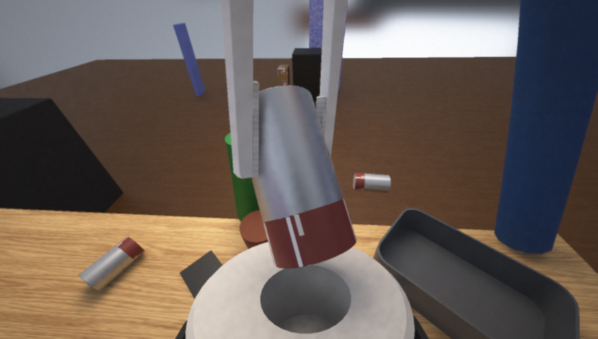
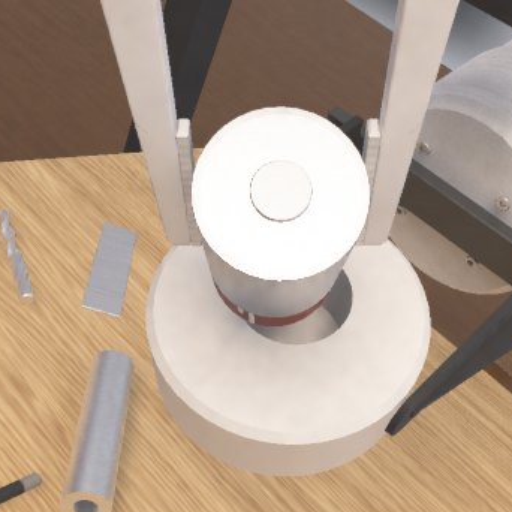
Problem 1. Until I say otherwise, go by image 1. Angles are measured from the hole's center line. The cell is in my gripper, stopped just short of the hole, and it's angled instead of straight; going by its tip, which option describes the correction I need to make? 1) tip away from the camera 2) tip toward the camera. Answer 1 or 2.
1
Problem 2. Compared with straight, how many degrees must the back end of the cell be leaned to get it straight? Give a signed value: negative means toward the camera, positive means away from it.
-17°
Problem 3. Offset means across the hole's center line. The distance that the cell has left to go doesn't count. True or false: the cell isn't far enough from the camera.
False
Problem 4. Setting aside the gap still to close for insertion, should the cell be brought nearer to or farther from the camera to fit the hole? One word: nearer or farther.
nearer
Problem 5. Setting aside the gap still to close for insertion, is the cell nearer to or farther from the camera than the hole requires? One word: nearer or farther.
farther
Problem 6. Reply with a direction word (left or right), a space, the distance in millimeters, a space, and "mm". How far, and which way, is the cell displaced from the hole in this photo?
right 4.3 mm
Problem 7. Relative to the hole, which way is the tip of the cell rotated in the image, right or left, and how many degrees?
Right, 15 degrees
